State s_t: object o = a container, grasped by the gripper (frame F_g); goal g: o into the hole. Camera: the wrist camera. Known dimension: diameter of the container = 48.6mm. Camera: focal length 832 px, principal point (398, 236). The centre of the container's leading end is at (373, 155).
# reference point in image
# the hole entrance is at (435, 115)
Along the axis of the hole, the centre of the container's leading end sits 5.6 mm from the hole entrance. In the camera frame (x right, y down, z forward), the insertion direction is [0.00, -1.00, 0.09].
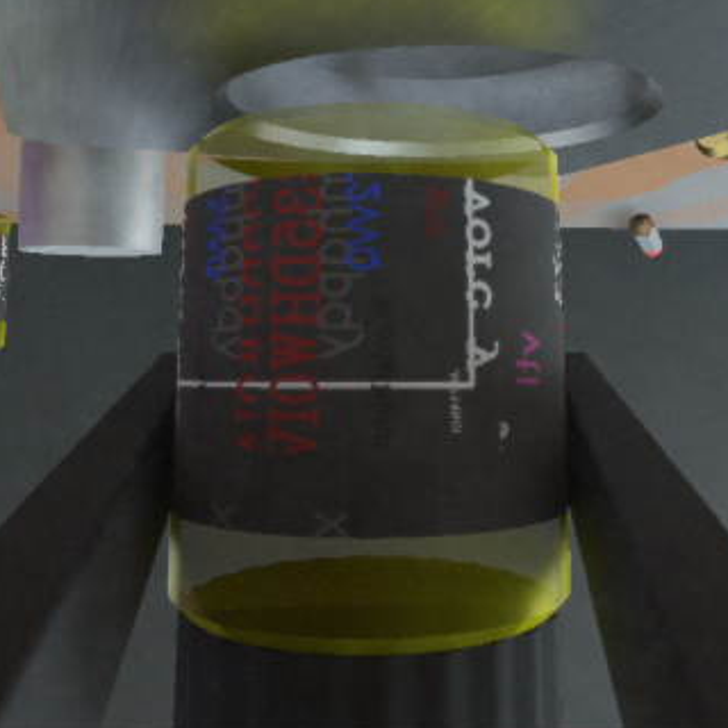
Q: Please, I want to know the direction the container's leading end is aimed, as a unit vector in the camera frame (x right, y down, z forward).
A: [0.00, -0.99, 0.16]
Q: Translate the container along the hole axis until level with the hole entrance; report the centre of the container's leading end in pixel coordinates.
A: (373, 114)
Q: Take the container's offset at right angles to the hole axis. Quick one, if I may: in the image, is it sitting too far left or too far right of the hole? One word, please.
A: left
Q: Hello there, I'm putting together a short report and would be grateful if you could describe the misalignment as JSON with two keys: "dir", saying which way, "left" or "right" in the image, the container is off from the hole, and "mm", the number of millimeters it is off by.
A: {"dir": "left", "mm": 8.3}
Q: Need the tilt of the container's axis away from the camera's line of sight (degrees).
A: 75.0 degrees
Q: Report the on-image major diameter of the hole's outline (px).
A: 423 px
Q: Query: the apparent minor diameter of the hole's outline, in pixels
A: 102 px
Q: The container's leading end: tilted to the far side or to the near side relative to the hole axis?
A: Far side
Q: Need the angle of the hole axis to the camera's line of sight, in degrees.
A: 76.6 degrees
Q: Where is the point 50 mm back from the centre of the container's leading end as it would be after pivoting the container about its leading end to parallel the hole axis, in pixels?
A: (372, 537)
